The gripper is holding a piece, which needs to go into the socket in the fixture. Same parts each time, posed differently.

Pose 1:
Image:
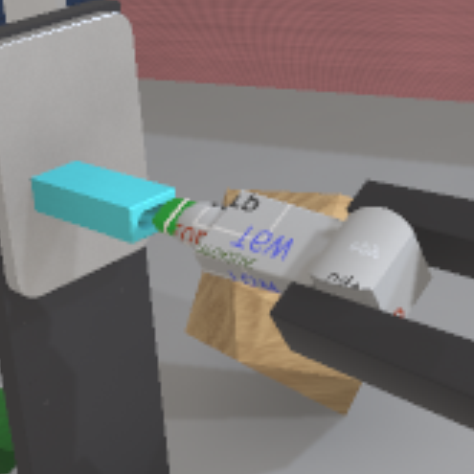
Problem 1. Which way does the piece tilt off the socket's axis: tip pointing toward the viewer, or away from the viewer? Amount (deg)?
0°
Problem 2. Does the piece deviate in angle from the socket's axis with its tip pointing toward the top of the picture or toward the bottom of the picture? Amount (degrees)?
0°

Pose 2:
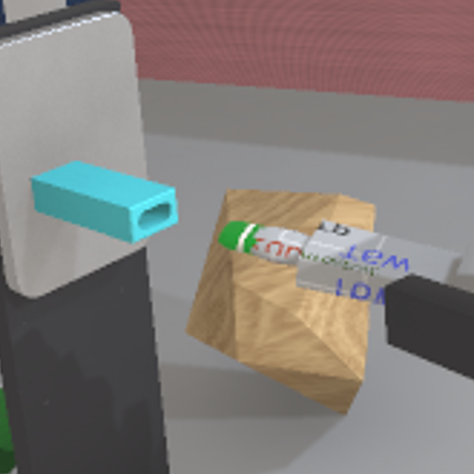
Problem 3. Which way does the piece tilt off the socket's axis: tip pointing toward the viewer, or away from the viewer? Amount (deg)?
Toward, 24°

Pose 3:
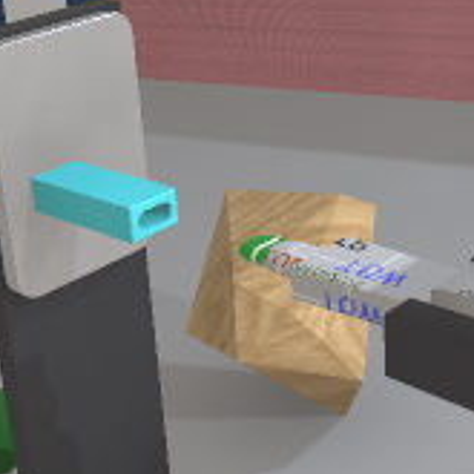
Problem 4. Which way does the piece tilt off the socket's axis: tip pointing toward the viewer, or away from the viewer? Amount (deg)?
0°
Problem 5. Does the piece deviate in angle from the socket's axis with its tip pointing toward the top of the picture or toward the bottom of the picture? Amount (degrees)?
0°

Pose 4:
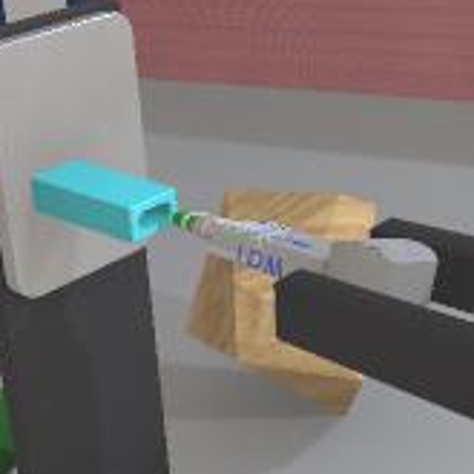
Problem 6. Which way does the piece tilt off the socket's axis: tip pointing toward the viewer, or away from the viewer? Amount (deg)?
Away, 3°
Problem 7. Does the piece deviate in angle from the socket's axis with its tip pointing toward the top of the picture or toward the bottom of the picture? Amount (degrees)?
Up, 2°

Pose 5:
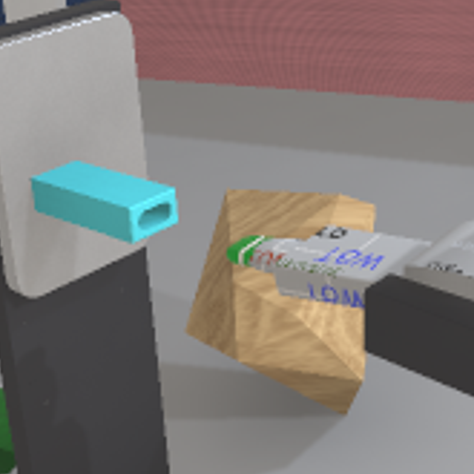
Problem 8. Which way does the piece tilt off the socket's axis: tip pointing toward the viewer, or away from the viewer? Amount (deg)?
Away, 4°
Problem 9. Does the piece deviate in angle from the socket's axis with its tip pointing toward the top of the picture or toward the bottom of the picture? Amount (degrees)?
Down, 6°

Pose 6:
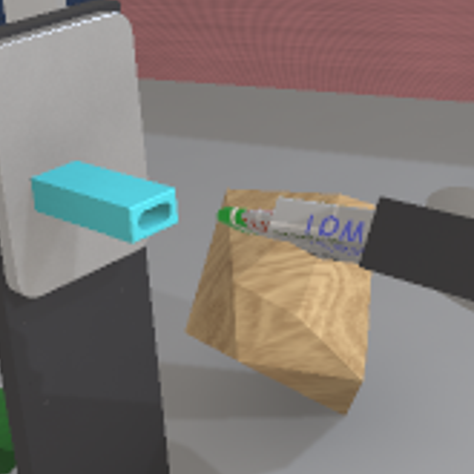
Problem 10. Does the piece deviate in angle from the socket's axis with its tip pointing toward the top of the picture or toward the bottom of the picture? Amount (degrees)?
Down, 6°

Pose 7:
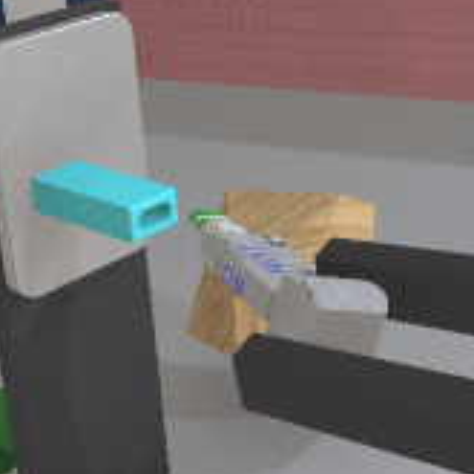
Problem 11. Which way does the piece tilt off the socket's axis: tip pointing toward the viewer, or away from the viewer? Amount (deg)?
Away, 19°
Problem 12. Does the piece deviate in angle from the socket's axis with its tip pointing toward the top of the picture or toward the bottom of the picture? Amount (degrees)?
Up, 14°
